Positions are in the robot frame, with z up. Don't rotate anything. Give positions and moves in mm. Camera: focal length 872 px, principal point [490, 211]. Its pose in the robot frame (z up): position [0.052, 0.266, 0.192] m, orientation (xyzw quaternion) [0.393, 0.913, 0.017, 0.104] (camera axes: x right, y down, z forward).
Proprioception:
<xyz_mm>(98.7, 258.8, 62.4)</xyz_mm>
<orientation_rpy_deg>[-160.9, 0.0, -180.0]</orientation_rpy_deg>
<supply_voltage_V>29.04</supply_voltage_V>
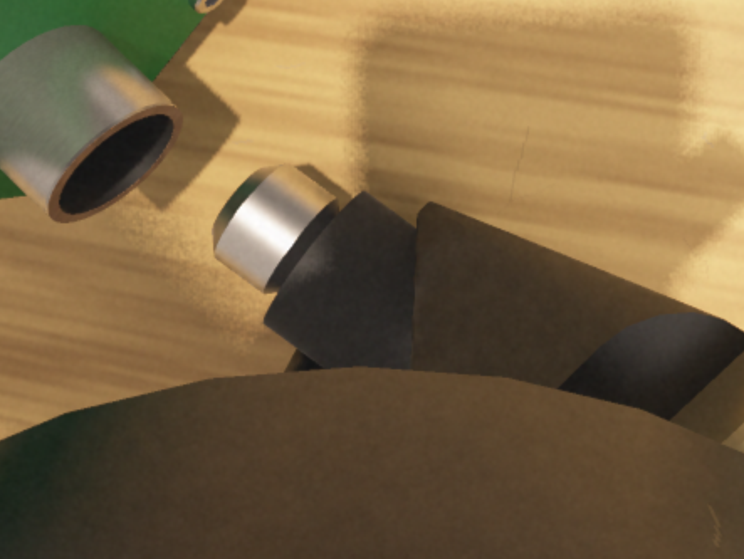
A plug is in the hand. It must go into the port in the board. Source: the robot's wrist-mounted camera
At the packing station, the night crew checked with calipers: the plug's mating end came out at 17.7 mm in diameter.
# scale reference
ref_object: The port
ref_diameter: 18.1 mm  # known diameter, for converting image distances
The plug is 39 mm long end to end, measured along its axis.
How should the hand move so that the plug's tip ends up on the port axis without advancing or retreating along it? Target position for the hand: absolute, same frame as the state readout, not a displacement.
(100.1, 258.8, 78.5)

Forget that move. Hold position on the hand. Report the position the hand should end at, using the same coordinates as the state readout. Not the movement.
(98.7, 258.8, 62.4)
